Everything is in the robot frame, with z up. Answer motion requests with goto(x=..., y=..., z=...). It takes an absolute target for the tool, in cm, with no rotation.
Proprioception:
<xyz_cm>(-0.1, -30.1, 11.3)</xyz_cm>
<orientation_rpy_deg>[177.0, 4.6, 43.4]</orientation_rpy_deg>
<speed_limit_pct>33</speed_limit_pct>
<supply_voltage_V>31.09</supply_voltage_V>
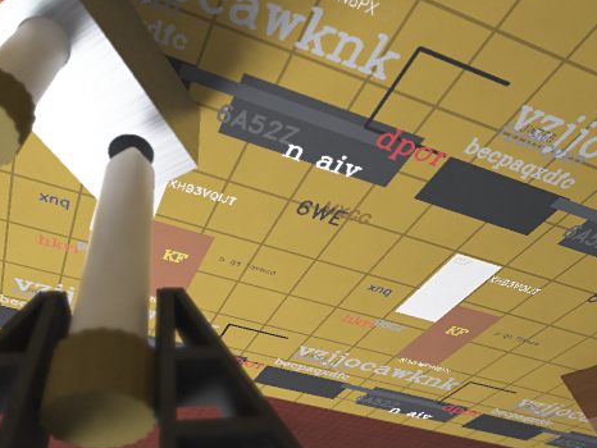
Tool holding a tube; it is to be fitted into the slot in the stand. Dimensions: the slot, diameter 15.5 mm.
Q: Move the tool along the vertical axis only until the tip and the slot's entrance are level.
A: goto(x=-0.1, y=-30.1, z=10.6)
